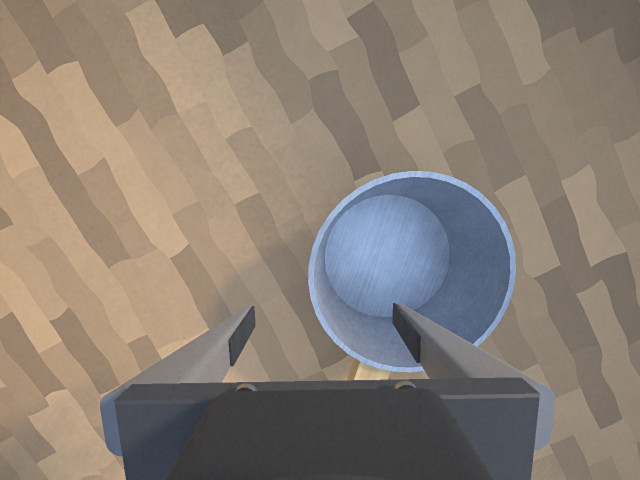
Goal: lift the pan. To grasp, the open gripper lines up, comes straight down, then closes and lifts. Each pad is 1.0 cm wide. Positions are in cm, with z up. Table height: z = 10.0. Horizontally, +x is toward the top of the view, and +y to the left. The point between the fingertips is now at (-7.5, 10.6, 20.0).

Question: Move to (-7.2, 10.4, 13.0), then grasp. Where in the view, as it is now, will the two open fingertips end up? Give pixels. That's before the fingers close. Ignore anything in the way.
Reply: (281, 271) and (368, 270)

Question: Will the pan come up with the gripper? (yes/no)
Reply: yes

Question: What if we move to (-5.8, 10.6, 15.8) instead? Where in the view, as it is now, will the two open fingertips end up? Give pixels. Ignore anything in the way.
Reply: (271, 262) and (374, 260)

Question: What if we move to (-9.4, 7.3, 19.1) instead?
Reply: (324, 344) and (450, 341)
